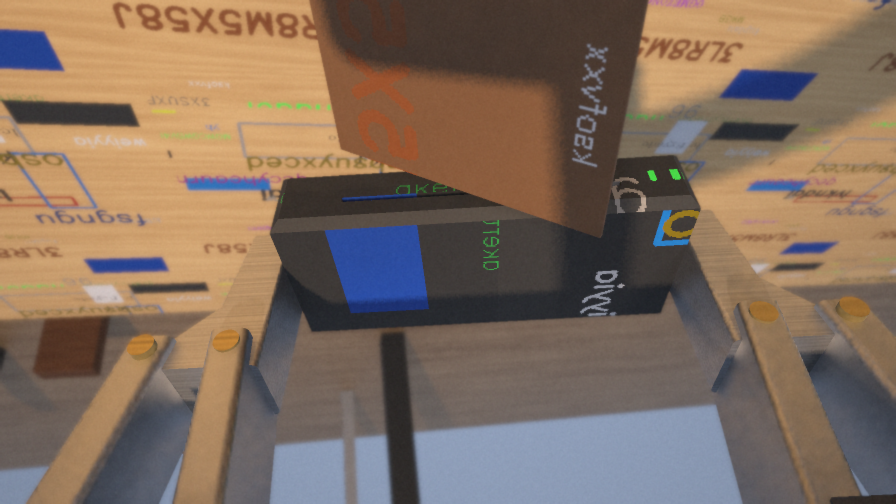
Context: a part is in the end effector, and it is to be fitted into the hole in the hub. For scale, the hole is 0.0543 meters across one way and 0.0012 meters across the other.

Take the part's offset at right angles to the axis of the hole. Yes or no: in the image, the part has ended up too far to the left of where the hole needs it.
Yes
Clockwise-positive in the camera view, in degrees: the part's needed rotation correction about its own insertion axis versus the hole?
-32.6°
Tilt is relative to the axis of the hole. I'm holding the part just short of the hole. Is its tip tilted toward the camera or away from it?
Toward the camera.
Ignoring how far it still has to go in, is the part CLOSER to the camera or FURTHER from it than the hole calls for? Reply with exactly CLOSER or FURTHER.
CLOSER
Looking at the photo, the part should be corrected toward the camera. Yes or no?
No
